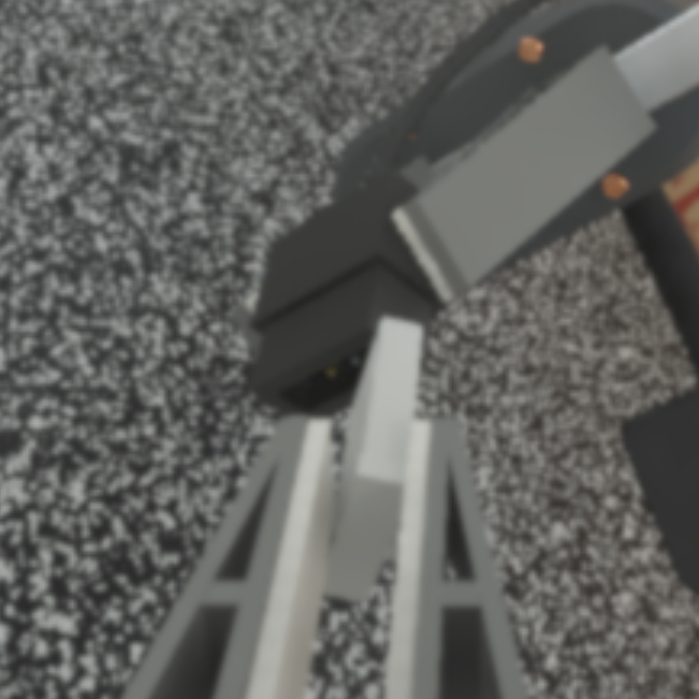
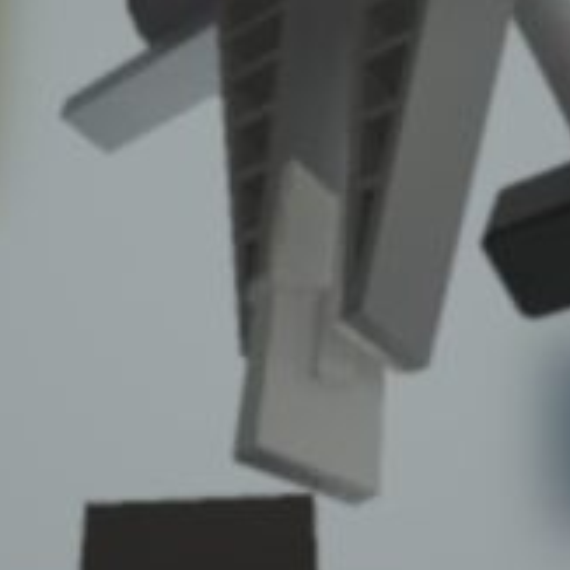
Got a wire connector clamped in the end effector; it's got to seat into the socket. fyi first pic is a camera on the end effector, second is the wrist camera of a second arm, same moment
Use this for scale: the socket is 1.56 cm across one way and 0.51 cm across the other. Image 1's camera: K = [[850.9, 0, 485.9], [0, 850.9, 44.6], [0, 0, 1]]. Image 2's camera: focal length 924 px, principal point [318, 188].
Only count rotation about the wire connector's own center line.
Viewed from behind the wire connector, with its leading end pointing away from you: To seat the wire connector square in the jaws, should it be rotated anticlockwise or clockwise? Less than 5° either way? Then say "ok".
Anticlockwise
